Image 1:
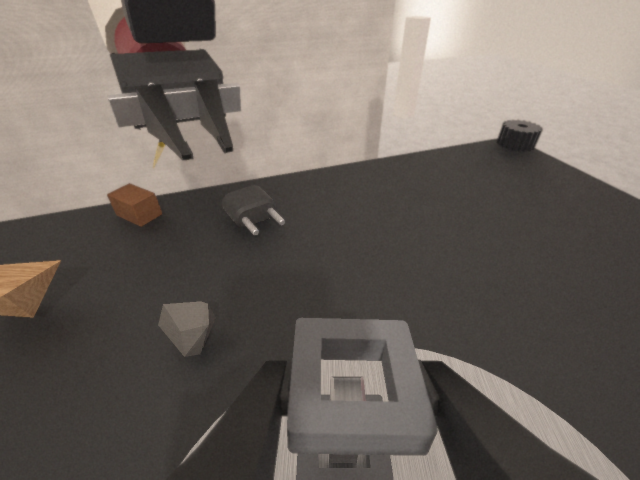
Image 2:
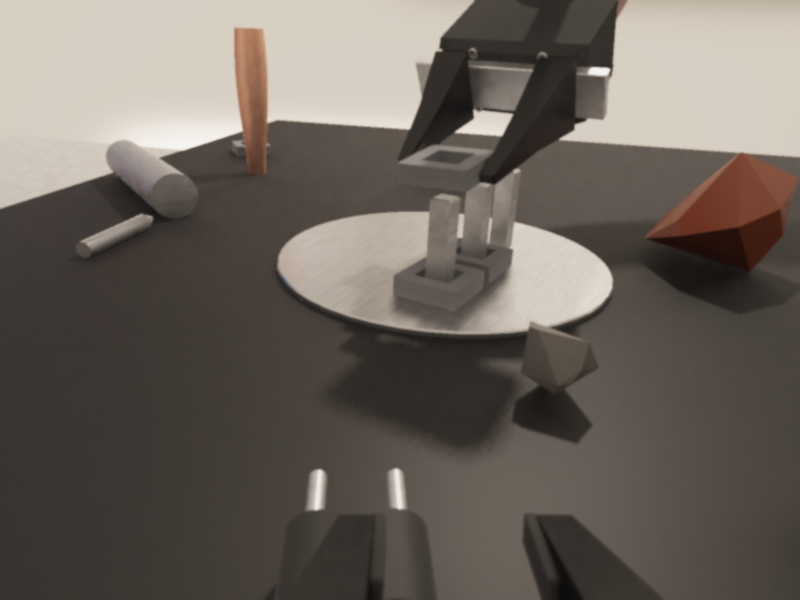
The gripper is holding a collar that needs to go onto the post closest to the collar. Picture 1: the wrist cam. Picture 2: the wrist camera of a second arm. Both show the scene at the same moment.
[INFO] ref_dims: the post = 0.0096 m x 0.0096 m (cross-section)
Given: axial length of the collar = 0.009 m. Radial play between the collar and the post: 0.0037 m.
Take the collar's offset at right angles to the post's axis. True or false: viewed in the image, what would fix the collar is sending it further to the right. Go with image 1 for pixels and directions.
False

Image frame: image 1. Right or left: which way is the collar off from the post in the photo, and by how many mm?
Right, 1 mm

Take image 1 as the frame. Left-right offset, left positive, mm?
-1 mm

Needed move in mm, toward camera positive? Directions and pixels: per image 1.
-3 mm

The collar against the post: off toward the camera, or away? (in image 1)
toward the camera

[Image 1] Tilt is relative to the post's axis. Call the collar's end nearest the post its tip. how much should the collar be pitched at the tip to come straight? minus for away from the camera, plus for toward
-7°

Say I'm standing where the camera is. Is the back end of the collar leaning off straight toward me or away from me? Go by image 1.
Away
